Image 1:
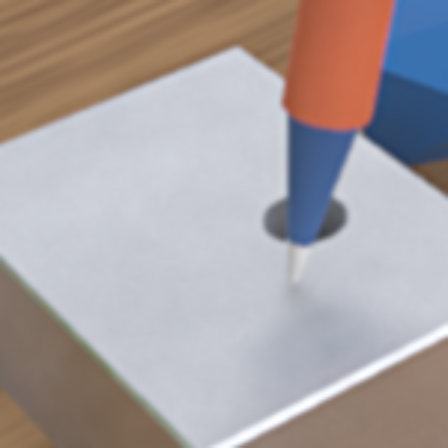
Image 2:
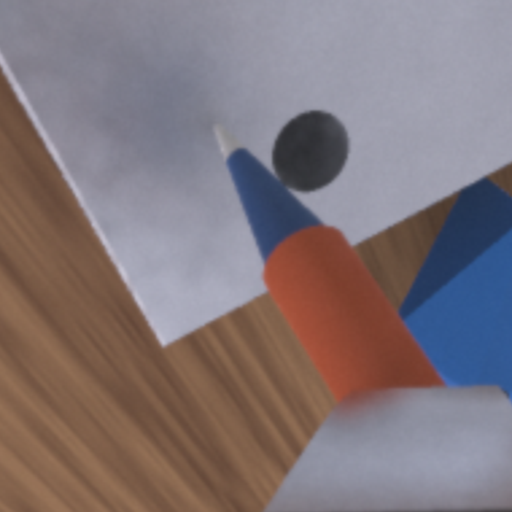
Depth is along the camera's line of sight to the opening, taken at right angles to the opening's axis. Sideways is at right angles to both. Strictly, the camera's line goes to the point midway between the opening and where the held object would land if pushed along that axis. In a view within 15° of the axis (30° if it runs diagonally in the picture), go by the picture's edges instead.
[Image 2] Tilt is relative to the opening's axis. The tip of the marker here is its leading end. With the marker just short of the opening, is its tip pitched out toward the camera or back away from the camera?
Out toward the camera

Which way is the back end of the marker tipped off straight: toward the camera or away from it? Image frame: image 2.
The back end is tipped away from the camera.

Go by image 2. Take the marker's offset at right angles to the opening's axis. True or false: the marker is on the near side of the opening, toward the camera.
True

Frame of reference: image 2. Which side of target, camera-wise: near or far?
Near.

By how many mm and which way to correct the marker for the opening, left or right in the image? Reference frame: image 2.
8 mm right

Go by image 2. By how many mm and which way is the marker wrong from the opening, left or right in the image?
8 mm left

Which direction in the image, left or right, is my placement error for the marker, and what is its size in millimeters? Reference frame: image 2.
Left, 8 mm
